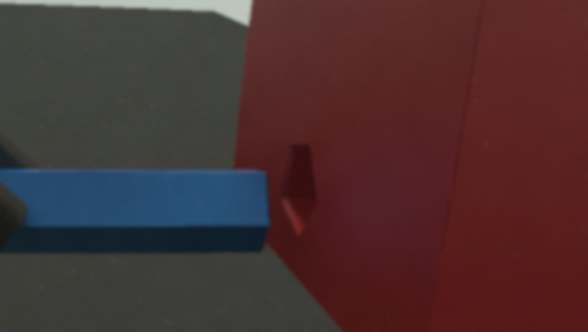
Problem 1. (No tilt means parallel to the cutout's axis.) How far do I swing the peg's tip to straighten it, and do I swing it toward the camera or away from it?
10°, away from the camera

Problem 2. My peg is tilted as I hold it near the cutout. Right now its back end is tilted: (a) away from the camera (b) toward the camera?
a

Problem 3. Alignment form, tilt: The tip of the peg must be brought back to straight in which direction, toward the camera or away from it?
The tip must be brought back 10° away from the camera.

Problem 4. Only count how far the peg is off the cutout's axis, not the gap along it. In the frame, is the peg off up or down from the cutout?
down

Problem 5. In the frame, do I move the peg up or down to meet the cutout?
up

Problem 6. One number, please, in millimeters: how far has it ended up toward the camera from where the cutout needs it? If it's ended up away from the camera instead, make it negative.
-1.6 mm
